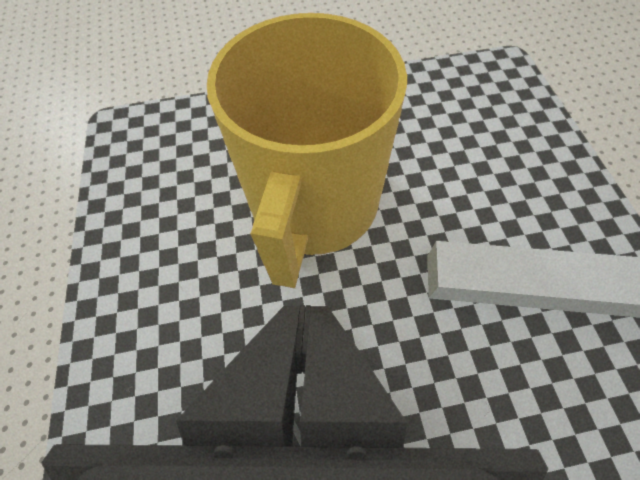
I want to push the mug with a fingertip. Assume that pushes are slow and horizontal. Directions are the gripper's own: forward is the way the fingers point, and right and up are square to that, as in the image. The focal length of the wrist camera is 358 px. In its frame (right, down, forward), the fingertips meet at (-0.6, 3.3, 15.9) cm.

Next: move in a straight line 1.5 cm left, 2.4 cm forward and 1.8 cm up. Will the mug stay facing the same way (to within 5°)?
No.
